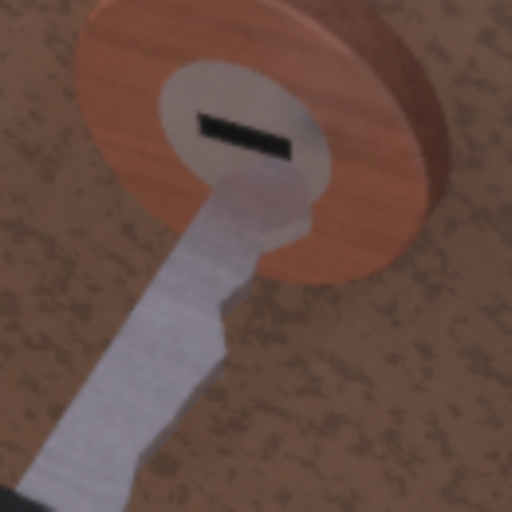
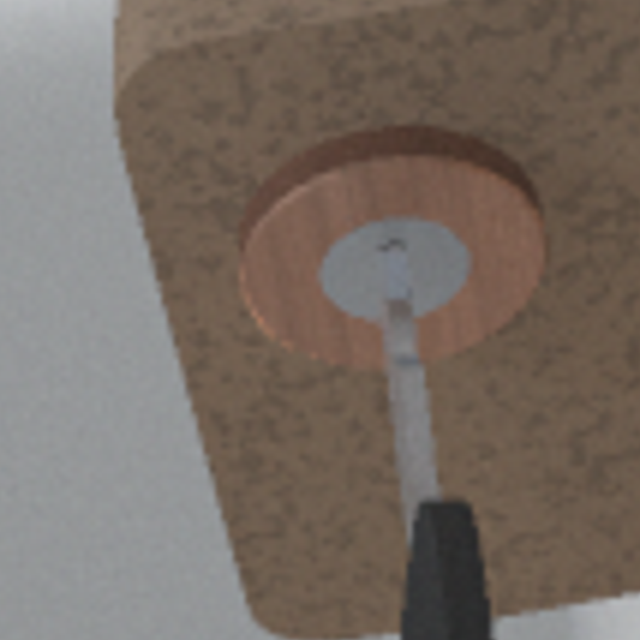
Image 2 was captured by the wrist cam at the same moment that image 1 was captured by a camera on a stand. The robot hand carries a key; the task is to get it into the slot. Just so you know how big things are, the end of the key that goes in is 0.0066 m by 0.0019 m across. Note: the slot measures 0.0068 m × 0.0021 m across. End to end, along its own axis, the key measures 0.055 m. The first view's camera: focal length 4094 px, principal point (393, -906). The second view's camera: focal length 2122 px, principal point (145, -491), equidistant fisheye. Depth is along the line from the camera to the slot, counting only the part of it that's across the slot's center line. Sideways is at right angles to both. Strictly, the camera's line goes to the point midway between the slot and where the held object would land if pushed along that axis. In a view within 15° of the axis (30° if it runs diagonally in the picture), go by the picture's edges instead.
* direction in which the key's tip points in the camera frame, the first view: [0.42, -0.47, 0.78]
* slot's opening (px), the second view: (395, 270)
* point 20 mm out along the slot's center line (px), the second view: (419, 451)
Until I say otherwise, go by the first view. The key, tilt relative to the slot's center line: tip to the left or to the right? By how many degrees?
0 degrees
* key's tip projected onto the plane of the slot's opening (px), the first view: (302, 151)
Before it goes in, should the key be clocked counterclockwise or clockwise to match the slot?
counterclockwise
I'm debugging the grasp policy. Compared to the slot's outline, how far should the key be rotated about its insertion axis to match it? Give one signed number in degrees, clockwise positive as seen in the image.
-11°
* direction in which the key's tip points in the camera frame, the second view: [-0.01, -0.43, 0.90]
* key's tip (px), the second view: (389, 255)
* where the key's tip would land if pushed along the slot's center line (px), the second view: (387, 237)
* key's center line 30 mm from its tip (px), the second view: (427, 544)
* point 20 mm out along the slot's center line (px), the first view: (101, 353)
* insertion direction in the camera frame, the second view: [-0.01, -0.43, 0.90]
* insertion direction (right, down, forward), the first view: [0.42, -0.47, 0.78]
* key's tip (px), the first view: (287, 173)
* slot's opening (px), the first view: (244, 136)
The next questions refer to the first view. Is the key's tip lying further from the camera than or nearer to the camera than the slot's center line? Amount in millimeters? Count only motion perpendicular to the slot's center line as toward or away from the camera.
nearer, 2.1 mm
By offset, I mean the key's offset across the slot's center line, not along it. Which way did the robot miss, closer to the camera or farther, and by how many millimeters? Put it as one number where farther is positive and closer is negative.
-2.1 mm
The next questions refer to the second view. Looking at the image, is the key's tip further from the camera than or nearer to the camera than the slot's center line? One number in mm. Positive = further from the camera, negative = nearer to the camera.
-4.2
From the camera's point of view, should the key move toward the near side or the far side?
Toward the far side.
